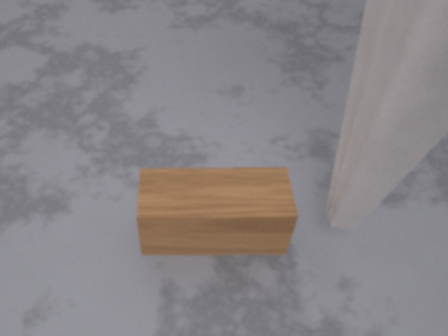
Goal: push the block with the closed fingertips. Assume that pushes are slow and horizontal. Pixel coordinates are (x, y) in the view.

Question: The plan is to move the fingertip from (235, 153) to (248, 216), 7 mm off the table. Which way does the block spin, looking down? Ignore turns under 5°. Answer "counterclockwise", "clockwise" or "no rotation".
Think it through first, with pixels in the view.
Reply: In the view, it goes mostly down.
The center of mass is at (213, 211). Projected to the push's height, it's at (212, 219).
The push's line passes right of the center of mass.
Pushing down, right of the center of mass, turns it clockwise.
Answer: clockwise
